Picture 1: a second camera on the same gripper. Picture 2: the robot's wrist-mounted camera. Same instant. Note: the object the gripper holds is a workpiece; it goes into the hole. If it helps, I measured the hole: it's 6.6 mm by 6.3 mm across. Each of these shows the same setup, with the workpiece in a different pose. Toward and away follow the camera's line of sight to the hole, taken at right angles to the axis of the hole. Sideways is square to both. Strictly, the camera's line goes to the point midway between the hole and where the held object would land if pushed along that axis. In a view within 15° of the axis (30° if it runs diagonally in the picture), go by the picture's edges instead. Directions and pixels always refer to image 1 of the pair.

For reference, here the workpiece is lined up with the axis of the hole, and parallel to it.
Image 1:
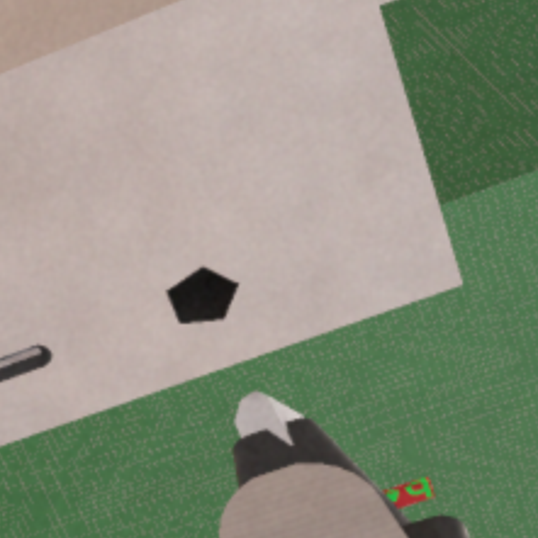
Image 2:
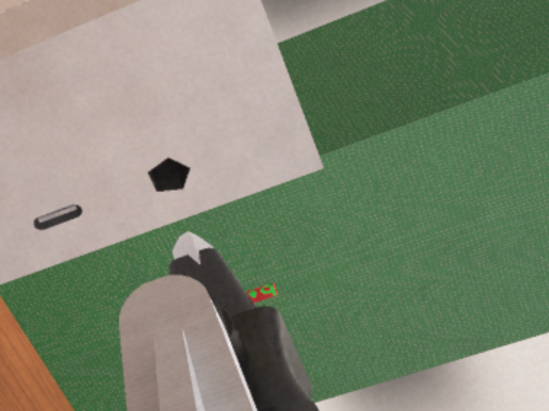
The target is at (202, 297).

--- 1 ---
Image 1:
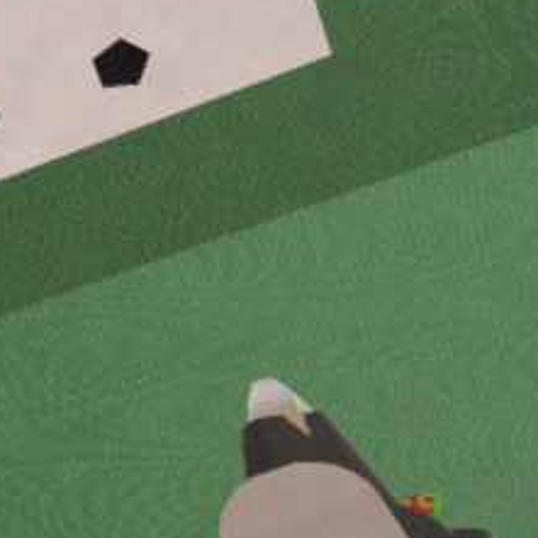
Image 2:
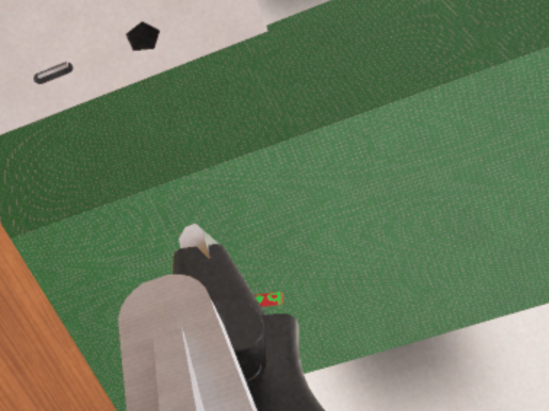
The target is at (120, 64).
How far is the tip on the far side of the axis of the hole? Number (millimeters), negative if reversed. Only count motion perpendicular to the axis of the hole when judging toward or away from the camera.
2.2
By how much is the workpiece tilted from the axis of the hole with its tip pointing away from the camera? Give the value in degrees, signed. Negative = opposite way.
-1
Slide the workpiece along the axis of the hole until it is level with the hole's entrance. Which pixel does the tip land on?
(118, 83)

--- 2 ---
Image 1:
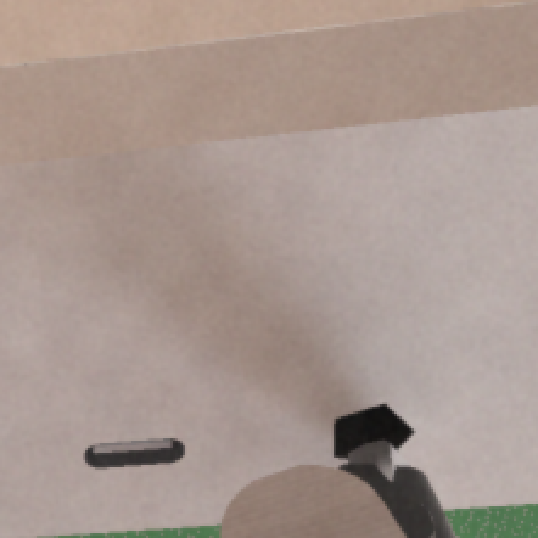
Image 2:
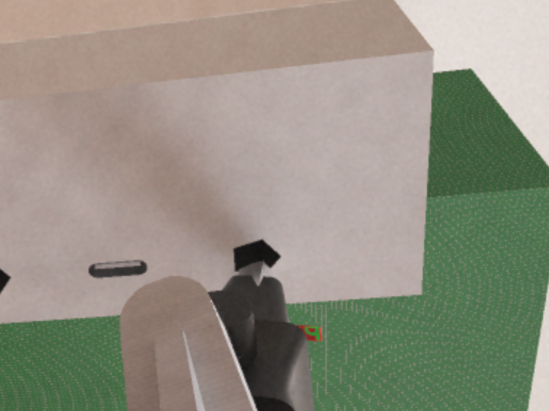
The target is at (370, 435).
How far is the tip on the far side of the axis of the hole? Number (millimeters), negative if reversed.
1.5
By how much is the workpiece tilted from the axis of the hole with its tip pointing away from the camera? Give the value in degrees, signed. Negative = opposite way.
16
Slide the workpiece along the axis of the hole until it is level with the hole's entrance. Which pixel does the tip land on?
(377, 447)

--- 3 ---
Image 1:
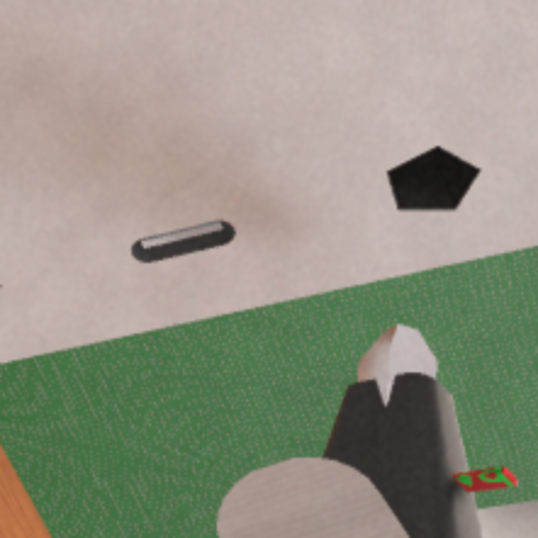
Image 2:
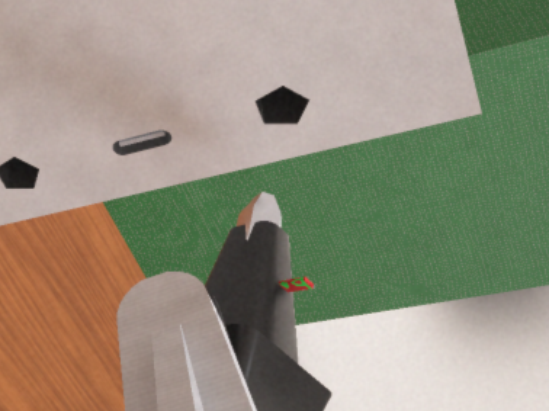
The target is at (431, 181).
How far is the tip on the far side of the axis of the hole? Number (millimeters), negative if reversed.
9.0
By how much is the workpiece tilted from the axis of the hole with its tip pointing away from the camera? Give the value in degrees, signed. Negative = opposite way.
-5
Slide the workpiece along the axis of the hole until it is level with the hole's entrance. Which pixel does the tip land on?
(384, 280)

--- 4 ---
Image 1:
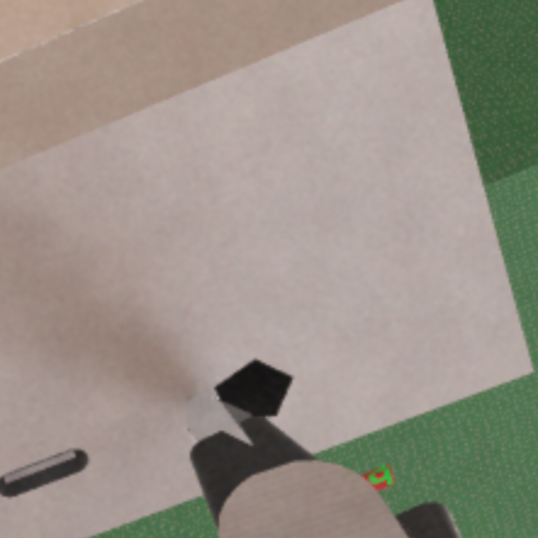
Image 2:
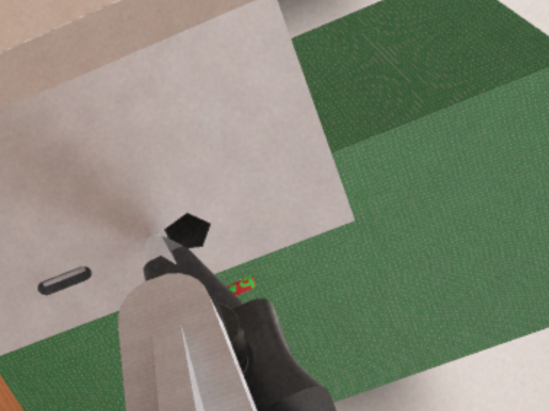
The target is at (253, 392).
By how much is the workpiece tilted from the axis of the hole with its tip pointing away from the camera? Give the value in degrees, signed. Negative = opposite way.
-4
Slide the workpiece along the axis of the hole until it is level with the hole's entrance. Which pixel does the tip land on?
(196, 398)
